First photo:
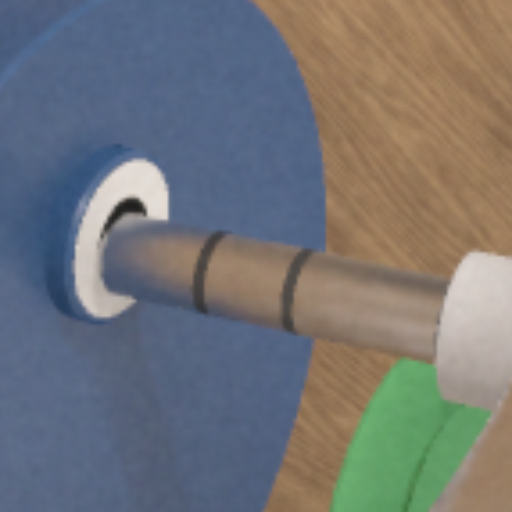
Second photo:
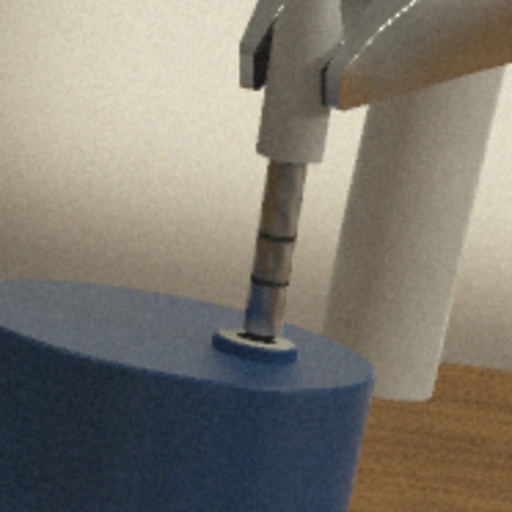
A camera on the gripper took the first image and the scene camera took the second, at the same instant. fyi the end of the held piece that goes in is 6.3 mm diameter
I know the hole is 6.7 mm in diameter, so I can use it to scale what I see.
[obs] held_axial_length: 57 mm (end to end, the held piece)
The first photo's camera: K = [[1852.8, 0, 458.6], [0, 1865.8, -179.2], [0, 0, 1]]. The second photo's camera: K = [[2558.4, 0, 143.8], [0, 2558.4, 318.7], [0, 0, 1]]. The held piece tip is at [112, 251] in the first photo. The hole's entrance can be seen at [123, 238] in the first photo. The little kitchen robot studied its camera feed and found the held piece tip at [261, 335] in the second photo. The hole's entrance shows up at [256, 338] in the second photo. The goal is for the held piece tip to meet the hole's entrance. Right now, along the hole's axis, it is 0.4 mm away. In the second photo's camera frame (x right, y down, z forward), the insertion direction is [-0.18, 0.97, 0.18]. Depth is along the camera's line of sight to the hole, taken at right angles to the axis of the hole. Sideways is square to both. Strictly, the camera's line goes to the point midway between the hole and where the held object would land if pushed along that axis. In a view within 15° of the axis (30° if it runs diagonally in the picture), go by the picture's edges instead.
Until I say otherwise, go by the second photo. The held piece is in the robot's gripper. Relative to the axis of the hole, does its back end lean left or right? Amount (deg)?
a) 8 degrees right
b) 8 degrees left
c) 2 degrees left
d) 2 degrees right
c
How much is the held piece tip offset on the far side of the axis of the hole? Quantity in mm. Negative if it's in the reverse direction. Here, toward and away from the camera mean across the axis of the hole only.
1.8
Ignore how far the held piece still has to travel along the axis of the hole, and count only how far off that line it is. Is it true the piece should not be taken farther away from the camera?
Yes
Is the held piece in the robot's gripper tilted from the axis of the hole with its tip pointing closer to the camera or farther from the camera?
farther
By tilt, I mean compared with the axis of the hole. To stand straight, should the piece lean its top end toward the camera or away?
away
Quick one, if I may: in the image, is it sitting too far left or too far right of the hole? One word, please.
right
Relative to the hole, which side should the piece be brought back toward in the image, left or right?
Left
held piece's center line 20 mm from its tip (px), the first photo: [340, 299]
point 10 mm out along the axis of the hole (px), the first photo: [227, 266]
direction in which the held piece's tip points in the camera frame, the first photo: [-0.93, -0.10, 0.35]
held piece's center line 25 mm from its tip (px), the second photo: [284, 186]
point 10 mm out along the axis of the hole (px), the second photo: [268, 278]
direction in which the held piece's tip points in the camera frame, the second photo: [-0.14, 0.95, 0.27]
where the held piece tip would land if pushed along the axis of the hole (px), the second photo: [260, 337]
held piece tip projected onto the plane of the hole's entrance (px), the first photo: [108, 250]
